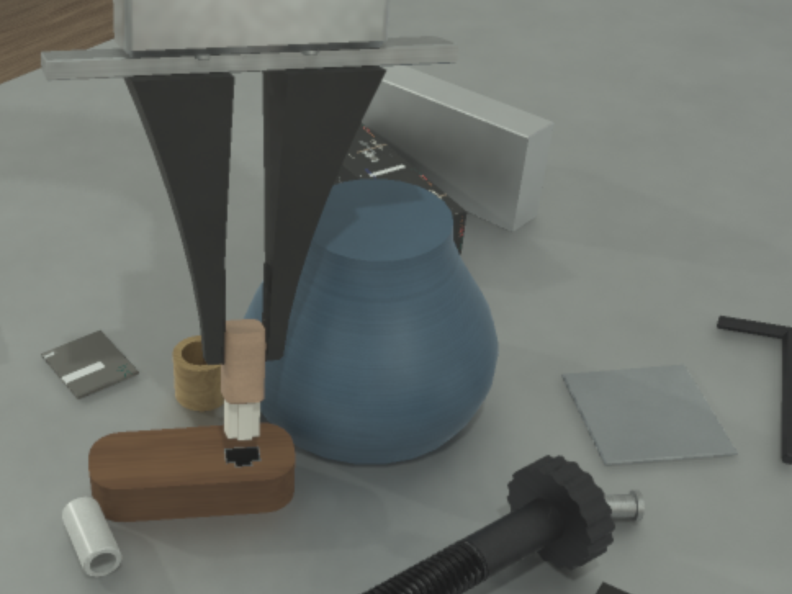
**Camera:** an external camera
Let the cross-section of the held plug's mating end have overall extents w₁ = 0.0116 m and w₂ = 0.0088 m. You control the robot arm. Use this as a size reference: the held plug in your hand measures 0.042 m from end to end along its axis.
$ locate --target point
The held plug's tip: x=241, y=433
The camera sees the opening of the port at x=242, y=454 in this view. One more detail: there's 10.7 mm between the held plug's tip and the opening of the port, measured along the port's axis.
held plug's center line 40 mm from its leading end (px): x=243, y=331
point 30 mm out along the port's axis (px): x=241, y=394
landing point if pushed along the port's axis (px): x=241, y=454
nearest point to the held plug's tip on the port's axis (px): x=242, y=433

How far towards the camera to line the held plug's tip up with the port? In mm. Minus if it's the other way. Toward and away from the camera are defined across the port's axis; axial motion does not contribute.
0.1

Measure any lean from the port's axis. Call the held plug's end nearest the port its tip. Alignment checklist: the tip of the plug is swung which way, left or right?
left

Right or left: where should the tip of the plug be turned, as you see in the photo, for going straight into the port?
right

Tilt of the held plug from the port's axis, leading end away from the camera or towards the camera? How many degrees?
towards, 17°

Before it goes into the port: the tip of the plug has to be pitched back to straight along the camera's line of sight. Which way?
Away from the lens

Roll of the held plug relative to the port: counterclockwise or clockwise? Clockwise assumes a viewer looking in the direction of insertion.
counterclockwise

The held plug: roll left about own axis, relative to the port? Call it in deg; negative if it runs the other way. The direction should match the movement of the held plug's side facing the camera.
-8
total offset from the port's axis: 0.2 mm
